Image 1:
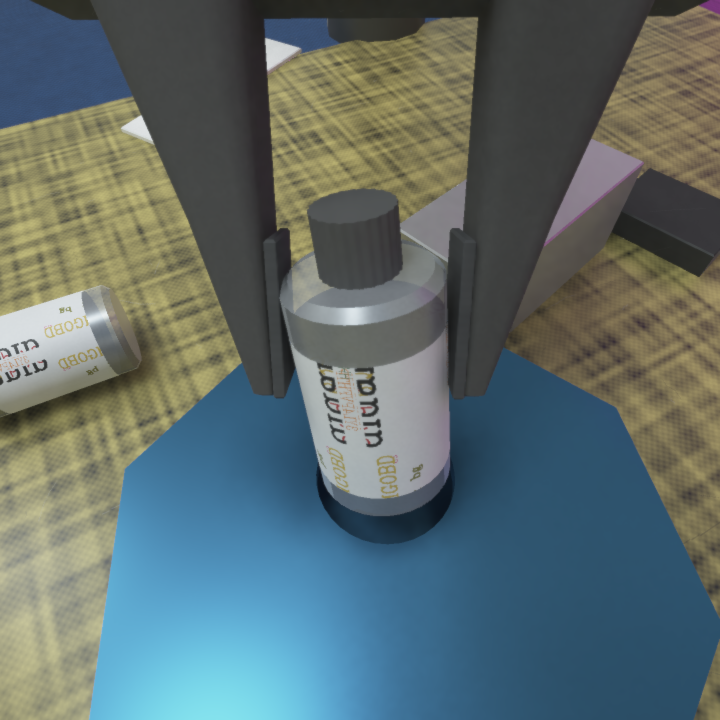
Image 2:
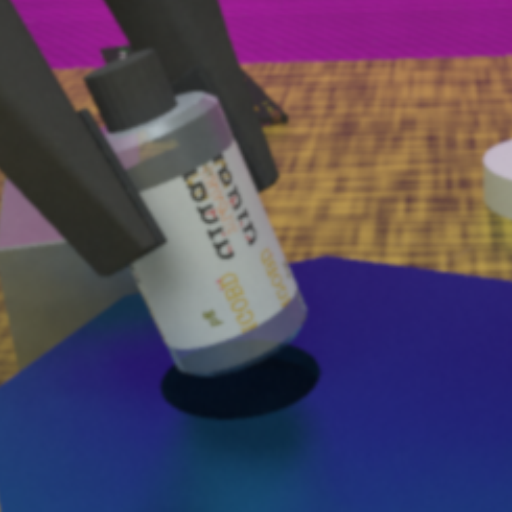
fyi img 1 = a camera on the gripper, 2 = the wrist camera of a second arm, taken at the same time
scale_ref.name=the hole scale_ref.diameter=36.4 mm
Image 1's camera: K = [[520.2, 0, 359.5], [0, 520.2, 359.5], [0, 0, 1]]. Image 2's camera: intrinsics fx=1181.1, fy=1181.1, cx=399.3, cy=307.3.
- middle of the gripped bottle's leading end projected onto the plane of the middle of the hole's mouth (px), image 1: (384, 482)
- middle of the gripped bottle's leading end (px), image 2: (245, 343)
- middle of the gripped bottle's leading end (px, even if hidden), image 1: (385, 467)
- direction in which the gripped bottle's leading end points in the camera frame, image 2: [0.34, 0.87, 0.37]
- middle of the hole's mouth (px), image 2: (240, 377)
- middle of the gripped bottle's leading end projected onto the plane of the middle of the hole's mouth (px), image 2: (249, 380)

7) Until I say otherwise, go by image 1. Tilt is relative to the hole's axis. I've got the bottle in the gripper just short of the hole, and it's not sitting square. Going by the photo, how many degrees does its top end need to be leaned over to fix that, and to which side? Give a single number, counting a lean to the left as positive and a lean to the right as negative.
-7.5°

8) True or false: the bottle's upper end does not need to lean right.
false
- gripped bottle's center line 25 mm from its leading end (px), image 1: (375, 390)
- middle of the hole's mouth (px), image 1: (385, 473)

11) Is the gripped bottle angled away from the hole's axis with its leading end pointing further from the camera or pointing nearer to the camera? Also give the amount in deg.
16.3 deg nearer

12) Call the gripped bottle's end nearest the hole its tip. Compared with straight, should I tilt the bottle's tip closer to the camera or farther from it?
Farther from the camera.

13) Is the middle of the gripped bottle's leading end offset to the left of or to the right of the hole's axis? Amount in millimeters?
0.0 mm

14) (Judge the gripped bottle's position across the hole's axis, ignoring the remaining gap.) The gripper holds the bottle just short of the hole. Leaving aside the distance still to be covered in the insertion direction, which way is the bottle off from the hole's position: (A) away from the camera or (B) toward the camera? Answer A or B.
B

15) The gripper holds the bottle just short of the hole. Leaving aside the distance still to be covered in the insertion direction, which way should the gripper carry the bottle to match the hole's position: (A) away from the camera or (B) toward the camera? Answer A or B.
A
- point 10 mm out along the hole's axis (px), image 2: (236, 338)
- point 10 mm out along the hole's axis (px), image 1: (386, 457)
